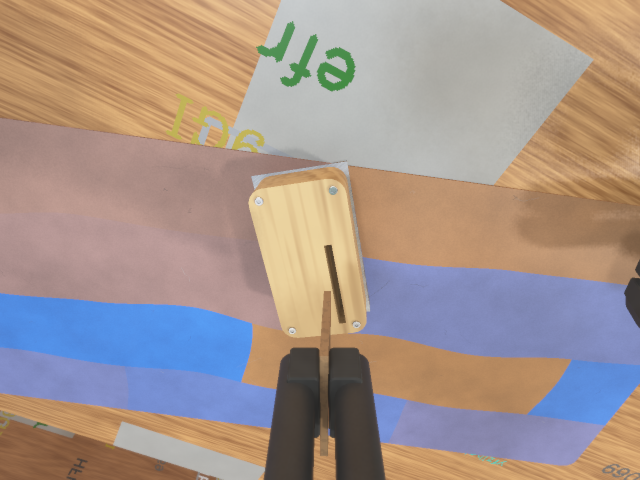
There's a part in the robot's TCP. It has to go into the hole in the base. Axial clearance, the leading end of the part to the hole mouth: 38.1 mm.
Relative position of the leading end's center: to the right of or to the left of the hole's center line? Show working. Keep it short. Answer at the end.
Leading end at (327, 337), hole at (335, 286)
Gap along the axis ≈ 38.1 mm
Pushed straight in, it lands at (332, 287)
Its miss has a component of 3.0 px to the left
Scale that way ≈ 2.03 px/mm
Offset = 3.0 / 2.03 = 1.5 mm
Answer: Left

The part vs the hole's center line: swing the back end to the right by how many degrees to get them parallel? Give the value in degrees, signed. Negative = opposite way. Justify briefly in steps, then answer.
Leading end at (327, 337)
30 mm back along its center line: (324, 392)
If it were straight, that would be at (321, 393)
The difference has a component of 2.9 px to the right
At about 2.91 px/mm, that's 2.9 / 2.91 = 1.0 mm
Its back end leans asin(1.0 / 30) = 2° that way, so its leading end points to the left
Answer: -2

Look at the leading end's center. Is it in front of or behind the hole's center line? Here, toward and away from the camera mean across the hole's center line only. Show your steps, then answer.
Leading end at (327, 337), hole at (335, 286)
Gap along the axis ≈ 38.1 mm
Pushed straight in, it lands at (332, 287)
Its miss has a component of 1.5 px away from the viewer
Scale that way ≈ 1.73 px/mm
Offset = 1.5 / 1.73 = 0.9 mm
Answer: Behind

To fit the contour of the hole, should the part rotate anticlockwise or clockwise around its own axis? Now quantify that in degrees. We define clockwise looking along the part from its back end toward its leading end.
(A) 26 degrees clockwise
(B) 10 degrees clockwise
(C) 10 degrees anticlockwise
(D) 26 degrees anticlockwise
C

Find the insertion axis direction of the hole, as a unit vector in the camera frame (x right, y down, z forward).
[0.08, -0.43, 0.90]

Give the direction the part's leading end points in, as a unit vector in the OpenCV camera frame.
[0.05, -0.42, 0.91]
